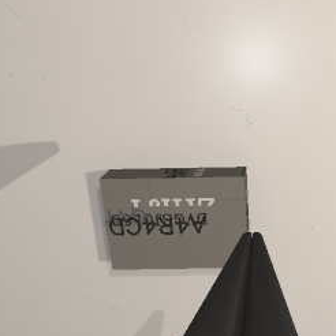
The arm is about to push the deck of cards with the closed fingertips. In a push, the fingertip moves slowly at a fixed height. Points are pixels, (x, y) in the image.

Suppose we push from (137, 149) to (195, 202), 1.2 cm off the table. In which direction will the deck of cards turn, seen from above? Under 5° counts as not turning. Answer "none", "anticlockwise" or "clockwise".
clockwise
